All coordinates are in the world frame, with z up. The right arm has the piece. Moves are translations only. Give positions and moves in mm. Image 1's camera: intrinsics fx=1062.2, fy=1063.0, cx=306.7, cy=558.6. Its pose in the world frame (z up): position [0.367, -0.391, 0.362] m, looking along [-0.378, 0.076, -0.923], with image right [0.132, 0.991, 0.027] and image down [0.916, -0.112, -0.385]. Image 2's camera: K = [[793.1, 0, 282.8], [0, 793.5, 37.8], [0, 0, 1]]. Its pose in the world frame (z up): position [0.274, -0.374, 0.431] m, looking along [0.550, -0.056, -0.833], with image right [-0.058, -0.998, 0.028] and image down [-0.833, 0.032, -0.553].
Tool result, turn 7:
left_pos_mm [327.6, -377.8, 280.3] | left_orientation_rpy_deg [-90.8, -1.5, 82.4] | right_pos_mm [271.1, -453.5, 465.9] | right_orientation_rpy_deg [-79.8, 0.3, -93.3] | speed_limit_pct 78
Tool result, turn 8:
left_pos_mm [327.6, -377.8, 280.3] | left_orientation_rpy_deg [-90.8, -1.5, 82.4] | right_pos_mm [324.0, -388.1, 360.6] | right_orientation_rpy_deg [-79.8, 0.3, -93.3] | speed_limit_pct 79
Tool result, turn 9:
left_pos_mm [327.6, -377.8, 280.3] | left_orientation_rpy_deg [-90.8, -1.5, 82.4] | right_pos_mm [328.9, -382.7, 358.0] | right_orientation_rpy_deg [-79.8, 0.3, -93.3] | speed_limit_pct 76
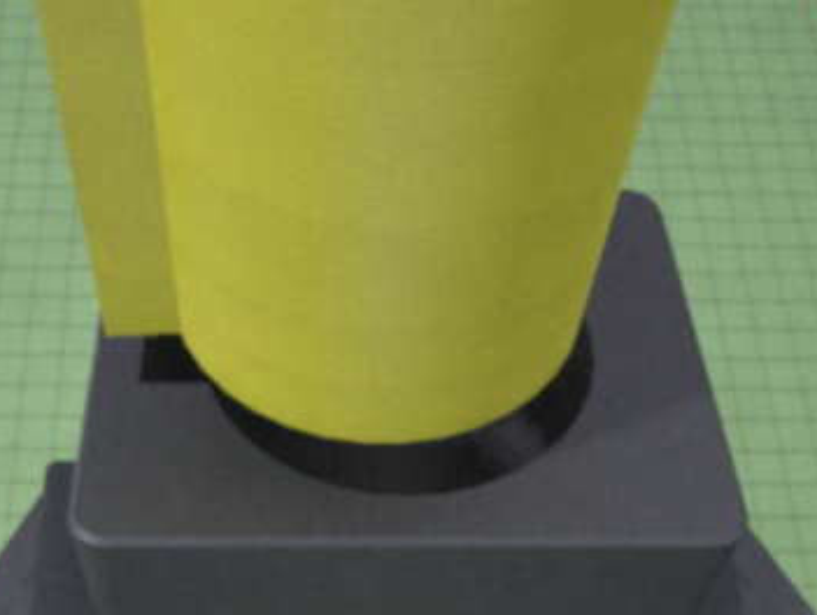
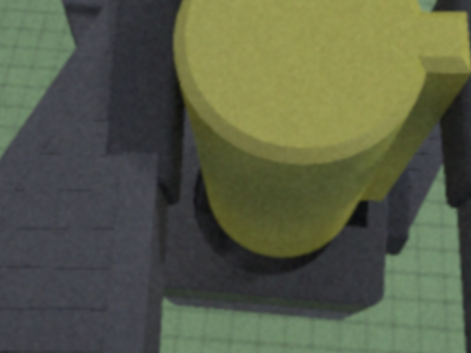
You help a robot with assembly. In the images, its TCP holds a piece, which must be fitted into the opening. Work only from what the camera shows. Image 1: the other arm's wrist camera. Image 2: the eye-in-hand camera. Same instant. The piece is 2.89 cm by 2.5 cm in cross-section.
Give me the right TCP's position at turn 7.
[271.1, -453.5, 465.9]

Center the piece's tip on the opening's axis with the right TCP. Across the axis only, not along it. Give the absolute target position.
[327.6, -380.7, 357.7]

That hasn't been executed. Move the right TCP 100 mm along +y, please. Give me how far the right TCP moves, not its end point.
[0.0, 100.0, 0.0]
